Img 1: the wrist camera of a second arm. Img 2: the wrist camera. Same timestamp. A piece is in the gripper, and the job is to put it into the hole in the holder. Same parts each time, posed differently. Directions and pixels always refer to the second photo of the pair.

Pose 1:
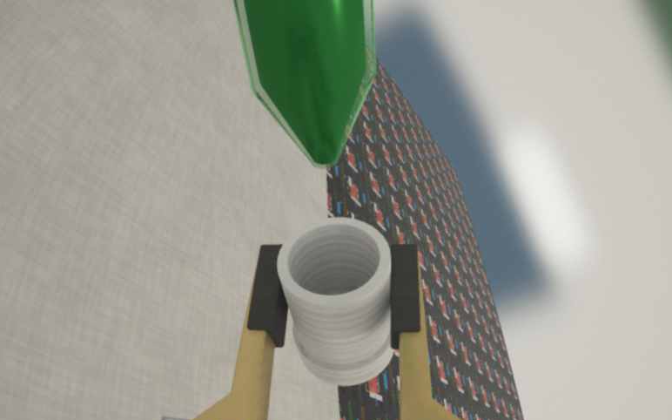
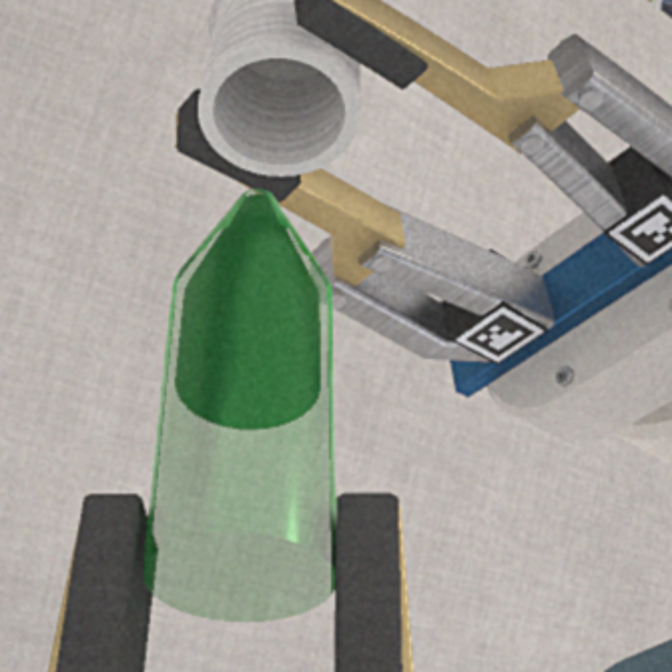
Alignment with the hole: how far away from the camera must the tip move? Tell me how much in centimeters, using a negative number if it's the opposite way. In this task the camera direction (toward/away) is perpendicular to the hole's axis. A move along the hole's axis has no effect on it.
0.2
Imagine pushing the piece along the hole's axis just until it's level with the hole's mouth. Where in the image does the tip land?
(267, 103)

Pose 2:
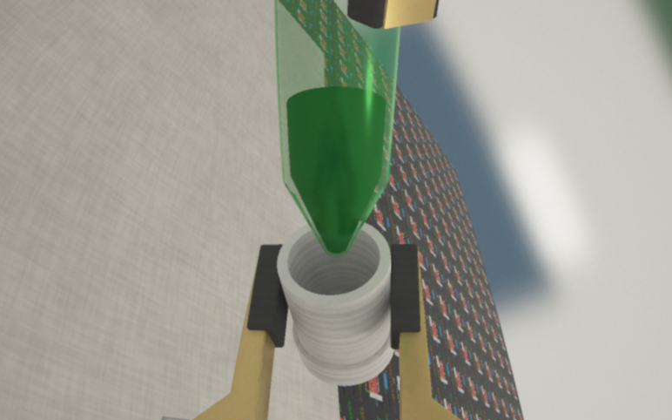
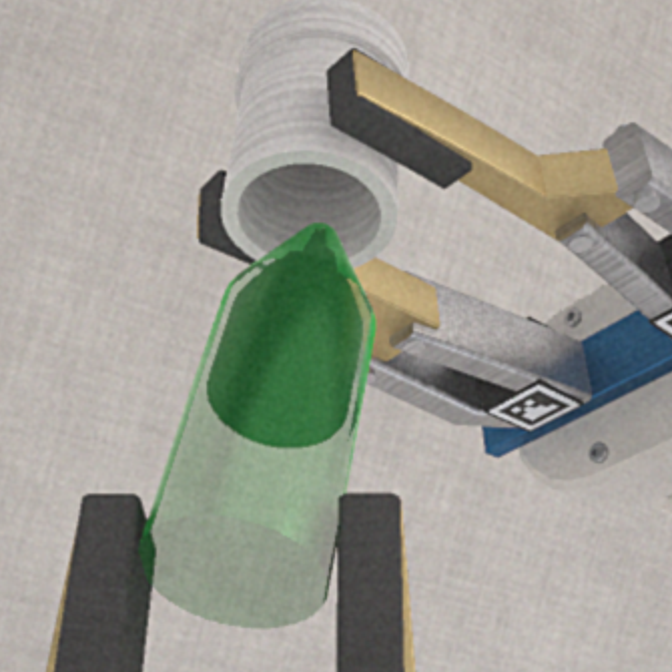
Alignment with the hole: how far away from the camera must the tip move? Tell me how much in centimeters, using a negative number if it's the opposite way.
0.0
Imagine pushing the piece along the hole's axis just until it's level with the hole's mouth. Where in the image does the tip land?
(321, 216)

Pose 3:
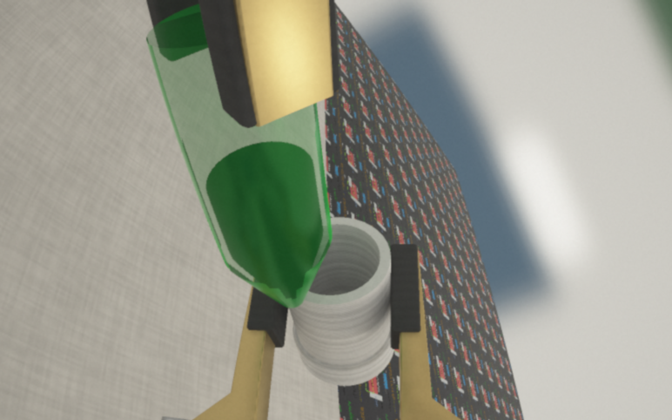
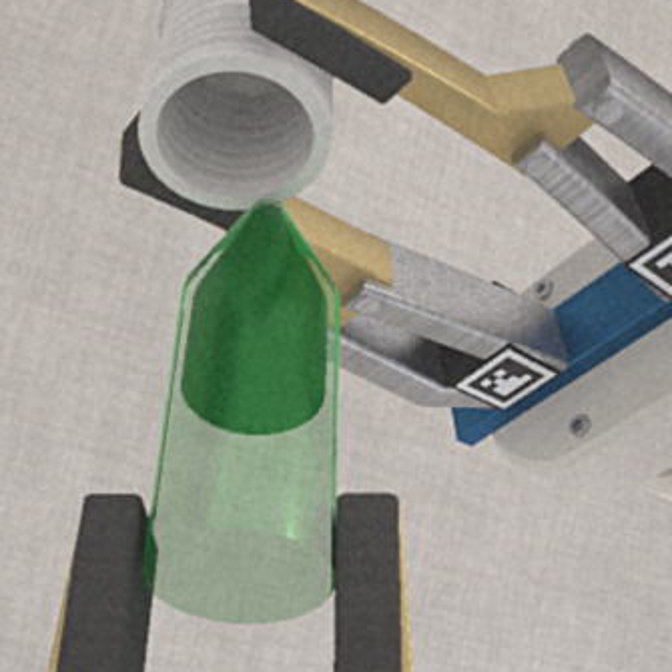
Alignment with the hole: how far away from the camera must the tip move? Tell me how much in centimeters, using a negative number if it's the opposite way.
-1.4
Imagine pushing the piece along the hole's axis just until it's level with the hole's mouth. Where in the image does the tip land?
(268, 211)
